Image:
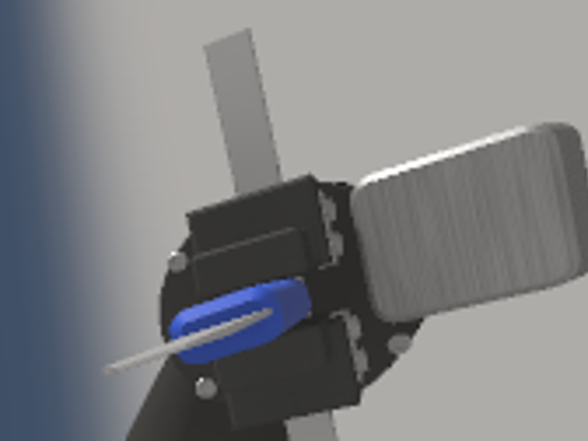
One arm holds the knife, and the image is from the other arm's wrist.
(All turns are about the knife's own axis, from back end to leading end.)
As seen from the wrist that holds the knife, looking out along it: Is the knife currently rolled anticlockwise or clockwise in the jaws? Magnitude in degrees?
5 degrees clockwise

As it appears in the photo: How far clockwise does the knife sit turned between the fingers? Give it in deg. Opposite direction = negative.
-5

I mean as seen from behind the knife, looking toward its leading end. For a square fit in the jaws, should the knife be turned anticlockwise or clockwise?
Anticlockwise
